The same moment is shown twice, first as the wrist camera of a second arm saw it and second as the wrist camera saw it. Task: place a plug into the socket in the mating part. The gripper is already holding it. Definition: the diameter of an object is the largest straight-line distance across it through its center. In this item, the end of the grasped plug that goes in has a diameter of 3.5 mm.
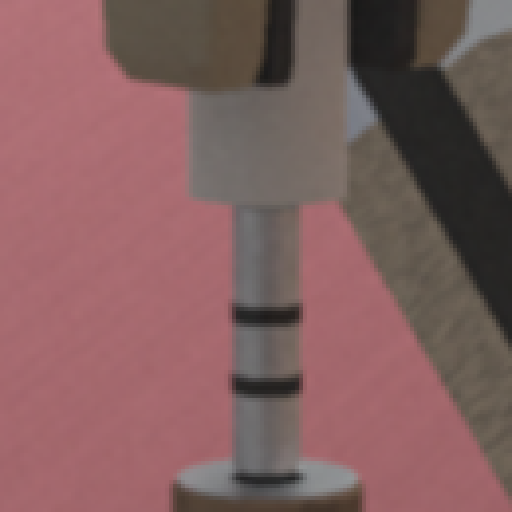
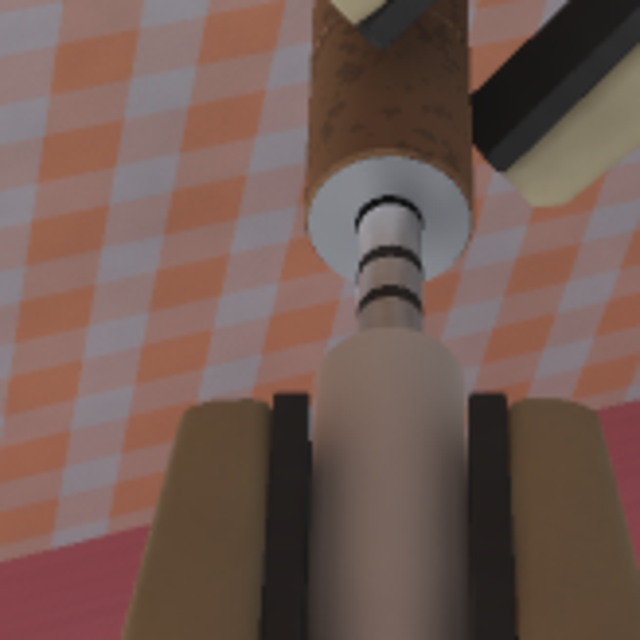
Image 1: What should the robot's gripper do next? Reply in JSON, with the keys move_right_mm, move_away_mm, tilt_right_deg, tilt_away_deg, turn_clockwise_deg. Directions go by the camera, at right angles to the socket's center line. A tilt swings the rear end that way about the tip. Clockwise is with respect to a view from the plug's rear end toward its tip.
{"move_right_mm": 0.0, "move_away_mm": 0.0, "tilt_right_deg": 0, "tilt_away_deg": 0, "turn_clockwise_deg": 0}

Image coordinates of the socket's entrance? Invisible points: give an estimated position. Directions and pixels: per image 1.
[267, 478]

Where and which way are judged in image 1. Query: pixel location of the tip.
[267, 475]

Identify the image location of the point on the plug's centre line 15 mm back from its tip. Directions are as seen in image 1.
[266, 174]

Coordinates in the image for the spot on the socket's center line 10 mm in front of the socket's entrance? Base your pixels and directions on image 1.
[267, 277]

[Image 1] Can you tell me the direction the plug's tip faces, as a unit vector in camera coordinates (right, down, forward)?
[0.00, 1.00, 0.03]

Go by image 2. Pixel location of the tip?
[390, 224]

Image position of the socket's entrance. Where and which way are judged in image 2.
[389, 222]

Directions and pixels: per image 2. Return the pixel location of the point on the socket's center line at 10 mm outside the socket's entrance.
[388, 337]

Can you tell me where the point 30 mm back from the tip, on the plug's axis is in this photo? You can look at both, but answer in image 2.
[389, 606]

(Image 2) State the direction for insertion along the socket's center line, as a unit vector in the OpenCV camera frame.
[-0.02, -0.45, 0.89]

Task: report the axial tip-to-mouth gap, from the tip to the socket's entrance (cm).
0.02 cm

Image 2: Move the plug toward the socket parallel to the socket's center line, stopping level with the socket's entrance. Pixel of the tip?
[390, 222]

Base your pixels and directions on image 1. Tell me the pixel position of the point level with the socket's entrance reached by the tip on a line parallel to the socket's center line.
[267, 478]
